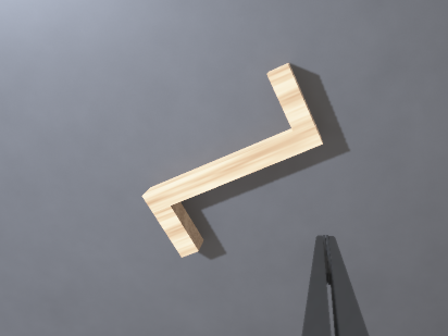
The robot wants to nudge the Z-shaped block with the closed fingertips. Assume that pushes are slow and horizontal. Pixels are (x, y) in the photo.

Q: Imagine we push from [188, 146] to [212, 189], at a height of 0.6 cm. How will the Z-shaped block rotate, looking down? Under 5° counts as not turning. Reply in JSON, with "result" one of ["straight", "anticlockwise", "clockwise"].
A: {"result": "anticlockwise"}
